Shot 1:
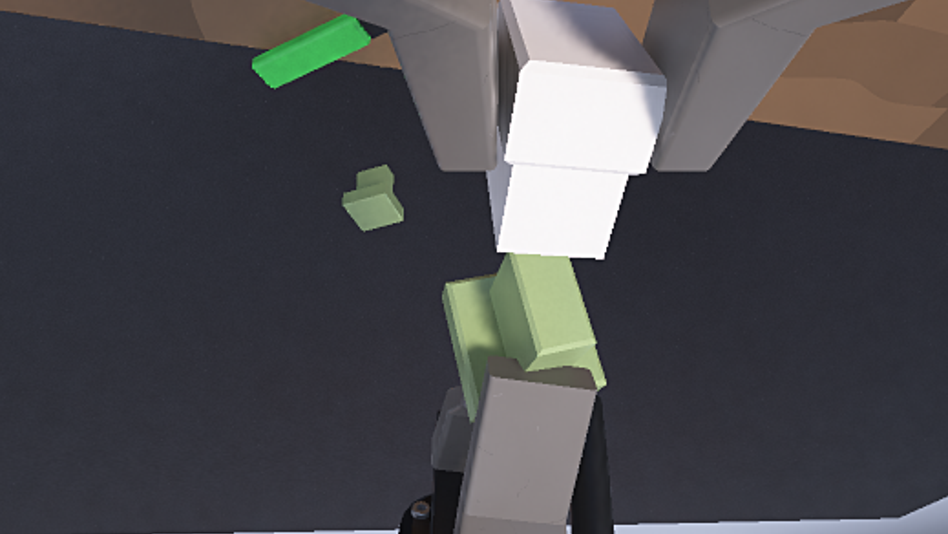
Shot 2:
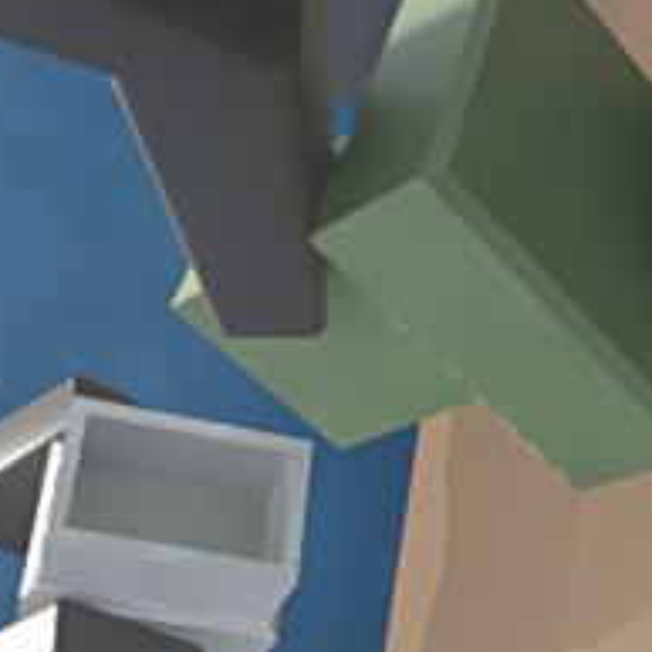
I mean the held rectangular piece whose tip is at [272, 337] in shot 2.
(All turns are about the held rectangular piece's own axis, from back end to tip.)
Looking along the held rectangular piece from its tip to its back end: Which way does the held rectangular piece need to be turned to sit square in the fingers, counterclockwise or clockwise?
clockwise
